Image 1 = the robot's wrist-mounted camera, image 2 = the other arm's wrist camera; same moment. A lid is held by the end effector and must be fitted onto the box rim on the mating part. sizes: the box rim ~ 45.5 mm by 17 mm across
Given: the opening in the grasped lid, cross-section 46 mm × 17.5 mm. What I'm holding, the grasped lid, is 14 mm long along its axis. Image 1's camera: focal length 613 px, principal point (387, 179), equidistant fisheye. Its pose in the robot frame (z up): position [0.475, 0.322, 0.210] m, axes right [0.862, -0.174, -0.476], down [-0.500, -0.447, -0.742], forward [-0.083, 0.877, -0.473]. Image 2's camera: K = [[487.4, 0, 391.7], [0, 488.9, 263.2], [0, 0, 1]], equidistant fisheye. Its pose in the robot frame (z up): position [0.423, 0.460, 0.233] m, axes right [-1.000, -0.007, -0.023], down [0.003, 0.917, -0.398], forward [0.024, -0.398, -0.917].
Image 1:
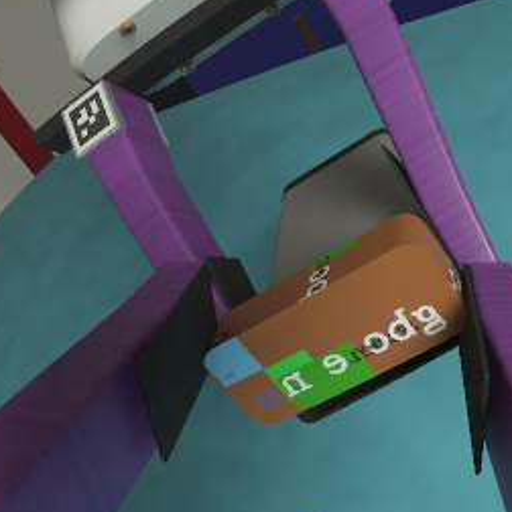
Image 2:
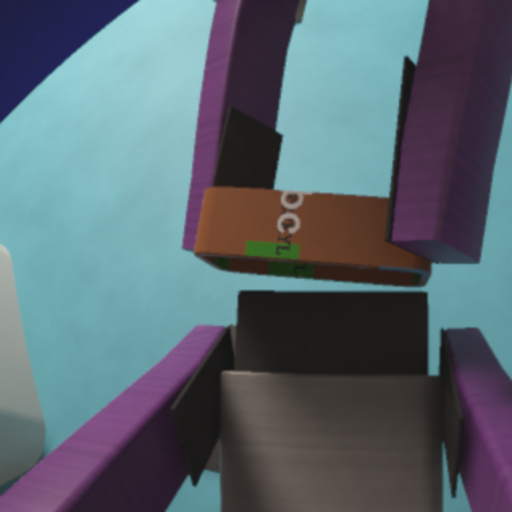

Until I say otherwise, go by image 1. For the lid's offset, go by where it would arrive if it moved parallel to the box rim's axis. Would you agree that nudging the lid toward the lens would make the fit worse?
Yes

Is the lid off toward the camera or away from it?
toward

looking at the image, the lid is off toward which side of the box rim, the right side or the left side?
the left side

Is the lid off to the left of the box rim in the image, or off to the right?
It's off to the left.

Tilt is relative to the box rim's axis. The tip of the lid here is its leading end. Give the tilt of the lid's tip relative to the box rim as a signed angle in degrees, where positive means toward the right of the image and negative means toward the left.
+5°

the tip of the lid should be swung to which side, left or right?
left

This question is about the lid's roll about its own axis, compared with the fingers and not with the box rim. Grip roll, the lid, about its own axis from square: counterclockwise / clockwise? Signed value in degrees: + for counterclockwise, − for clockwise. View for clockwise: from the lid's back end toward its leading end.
+31
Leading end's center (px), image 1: (335, 305)
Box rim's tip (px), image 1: (368, 360)
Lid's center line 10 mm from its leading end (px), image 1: (332, 332)
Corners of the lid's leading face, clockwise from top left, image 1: (211, 320), (412, 204), (467, 286), (271, 388)
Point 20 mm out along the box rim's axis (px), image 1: (375, 418)
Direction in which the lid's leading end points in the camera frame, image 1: [-0.01, -0.33, 0.94]
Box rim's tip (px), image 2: (334, 297)
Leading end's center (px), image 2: (312, 271)
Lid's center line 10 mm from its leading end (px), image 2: (317, 226)
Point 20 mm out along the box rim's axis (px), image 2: (336, 220)
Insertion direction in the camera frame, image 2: [0.00, 0.97, -0.25]
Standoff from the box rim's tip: 2.4 mm
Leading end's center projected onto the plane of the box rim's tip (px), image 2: (312, 282)
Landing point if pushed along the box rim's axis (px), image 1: (335, 299)
